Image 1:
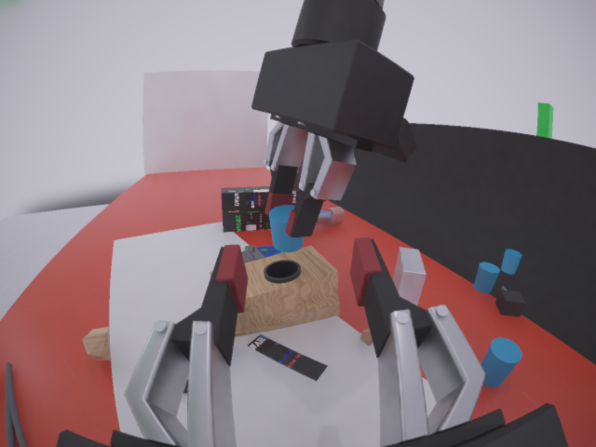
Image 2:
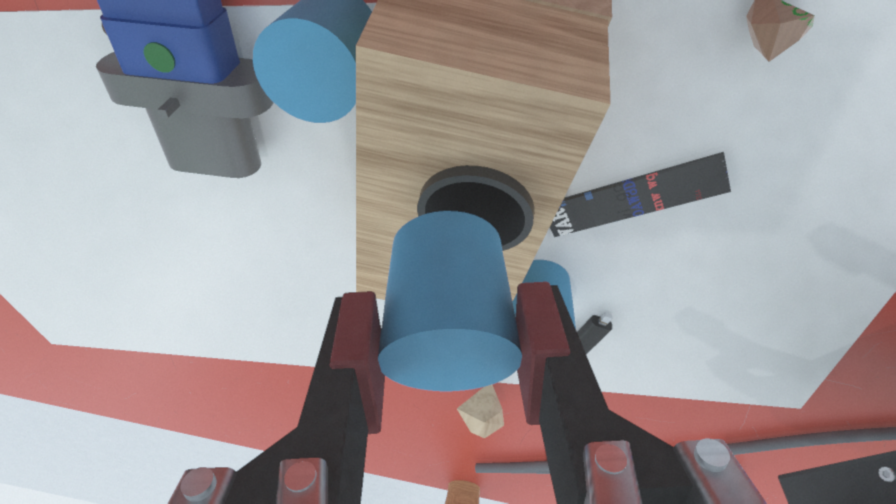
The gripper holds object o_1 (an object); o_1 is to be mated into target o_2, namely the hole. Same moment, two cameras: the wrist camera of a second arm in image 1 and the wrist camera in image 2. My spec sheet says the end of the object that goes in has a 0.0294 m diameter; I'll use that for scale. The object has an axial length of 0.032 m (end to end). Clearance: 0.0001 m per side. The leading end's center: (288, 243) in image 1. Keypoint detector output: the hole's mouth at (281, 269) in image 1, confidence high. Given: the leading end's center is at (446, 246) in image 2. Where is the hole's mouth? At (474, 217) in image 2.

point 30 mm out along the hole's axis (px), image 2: (458, 304)
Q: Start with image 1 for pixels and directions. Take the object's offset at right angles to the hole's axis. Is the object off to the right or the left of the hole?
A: It's off to the right.
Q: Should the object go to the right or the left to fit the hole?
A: It should go to the left.
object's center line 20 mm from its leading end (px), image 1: (287, 224)
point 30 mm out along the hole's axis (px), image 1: (277, 239)
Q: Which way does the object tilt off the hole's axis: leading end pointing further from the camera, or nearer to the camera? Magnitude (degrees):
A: 10° further
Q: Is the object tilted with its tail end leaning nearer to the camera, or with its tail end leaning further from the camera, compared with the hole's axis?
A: nearer
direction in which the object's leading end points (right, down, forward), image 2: [-0.02, -0.80, 0.60]
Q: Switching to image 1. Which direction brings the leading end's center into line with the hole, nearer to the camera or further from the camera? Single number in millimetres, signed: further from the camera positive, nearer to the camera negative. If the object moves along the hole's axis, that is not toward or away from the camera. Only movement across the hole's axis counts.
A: -9
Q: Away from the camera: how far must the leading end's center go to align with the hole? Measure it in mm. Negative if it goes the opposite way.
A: -9
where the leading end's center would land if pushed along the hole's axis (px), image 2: (459, 188)
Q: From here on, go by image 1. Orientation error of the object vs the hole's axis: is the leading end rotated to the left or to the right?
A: left
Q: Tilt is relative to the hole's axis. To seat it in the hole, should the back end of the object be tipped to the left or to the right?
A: left
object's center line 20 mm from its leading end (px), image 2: (448, 315)
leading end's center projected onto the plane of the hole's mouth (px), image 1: (290, 262)
